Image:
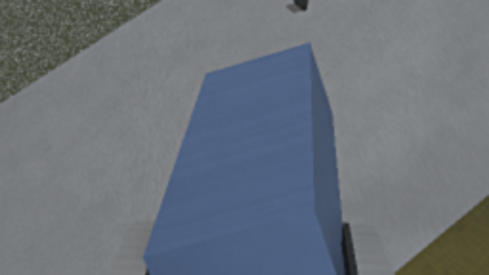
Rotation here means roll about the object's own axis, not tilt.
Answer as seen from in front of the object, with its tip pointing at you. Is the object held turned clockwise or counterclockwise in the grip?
clockwise
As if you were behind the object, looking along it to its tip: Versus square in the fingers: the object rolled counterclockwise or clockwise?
counterclockwise
